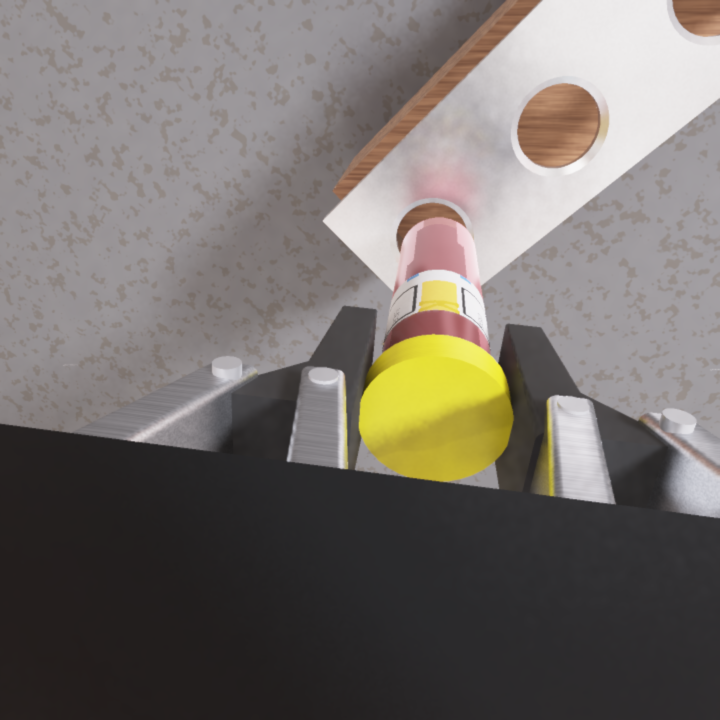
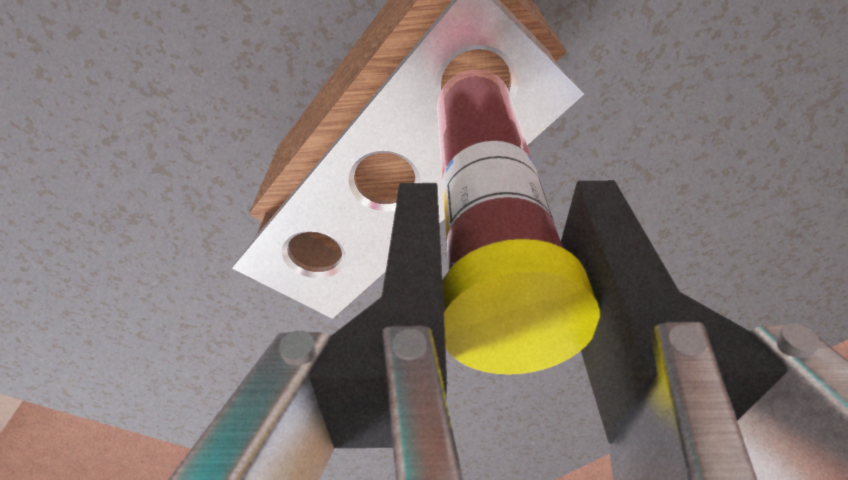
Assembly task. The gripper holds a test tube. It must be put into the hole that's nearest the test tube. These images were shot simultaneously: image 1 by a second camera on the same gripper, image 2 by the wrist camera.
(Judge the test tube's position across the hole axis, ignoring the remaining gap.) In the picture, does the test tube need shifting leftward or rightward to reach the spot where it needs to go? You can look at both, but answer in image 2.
It needs shifting rightward.

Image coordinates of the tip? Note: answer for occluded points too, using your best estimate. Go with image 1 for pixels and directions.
(437, 252)

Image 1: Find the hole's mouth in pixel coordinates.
(431, 240)

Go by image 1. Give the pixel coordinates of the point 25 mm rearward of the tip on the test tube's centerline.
(437, 283)

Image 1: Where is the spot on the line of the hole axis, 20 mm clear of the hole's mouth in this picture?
(430, 261)

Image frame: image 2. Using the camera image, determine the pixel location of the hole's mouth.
(476, 87)

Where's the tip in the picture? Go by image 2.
(473, 104)

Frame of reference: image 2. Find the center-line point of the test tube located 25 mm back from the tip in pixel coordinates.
(481, 143)

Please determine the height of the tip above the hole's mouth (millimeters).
12.6

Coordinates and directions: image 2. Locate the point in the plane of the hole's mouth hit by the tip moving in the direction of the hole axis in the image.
(470, 88)

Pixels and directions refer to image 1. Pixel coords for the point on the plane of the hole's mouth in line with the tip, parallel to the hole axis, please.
(438, 240)
